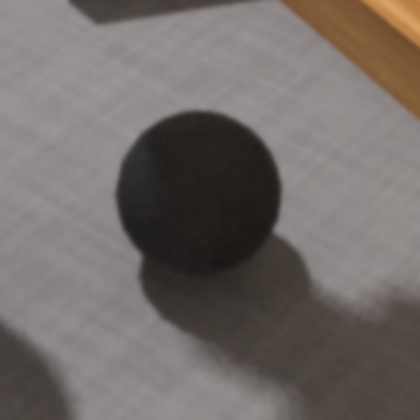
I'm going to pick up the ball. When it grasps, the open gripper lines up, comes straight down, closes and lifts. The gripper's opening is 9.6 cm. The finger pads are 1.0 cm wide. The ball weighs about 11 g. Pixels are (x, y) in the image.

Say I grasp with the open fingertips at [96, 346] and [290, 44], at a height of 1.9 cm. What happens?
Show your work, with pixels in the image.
Way in: clear.
The fingers overlap it by 1.3 cm from their tips.
Width at the pads: 3.1 cm
Once gripped, the pads press on it about 10° from head-on.
Weight: about 11 g
Center of mass: [199, 193], 0.1 cm horizontally from the middle of where it's gripped
The pads can hold that.
Answer: It's held firmly, and lifts cleanly.
